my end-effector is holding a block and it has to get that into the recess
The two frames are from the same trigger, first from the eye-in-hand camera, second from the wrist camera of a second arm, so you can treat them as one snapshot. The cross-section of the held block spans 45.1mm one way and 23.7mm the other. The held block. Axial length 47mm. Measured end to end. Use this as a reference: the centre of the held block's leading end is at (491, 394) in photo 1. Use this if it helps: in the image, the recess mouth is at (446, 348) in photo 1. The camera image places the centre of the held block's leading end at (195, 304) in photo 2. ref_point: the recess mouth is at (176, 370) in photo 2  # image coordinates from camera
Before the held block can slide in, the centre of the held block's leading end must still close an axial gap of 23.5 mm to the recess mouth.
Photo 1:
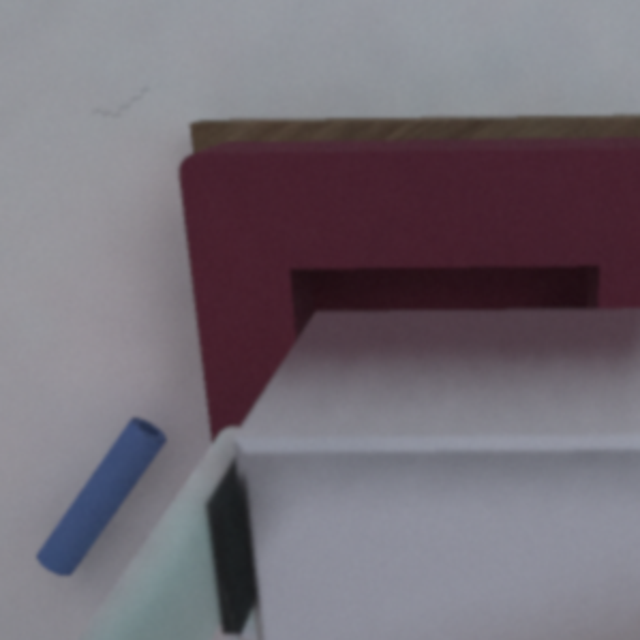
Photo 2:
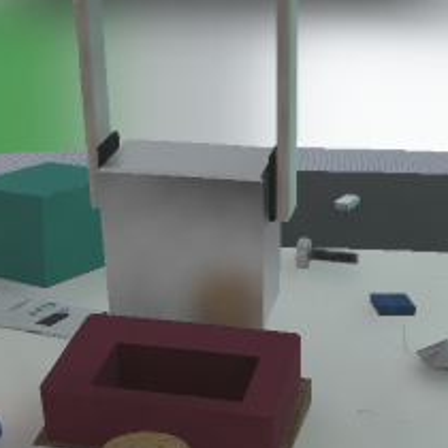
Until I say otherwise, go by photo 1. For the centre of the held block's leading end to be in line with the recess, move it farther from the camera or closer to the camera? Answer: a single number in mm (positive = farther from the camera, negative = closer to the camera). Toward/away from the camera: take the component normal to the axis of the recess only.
1.0
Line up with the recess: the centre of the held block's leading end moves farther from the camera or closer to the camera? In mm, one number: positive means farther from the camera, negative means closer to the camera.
1.0
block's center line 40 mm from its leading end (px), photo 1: (492, 528)
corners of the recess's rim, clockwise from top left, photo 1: (289, 268), (599, 265), (594, 423), (303, 426)
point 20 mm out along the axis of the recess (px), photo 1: (440, 389)
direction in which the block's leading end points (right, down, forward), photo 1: [0.01, -0.38, 0.92]
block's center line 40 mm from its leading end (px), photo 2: (190, 178)
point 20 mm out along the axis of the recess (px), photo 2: (173, 313)
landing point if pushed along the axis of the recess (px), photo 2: (198, 372)
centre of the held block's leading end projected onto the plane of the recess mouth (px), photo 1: (490, 345)
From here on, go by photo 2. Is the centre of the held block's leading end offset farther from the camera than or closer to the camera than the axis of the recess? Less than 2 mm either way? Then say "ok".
ok
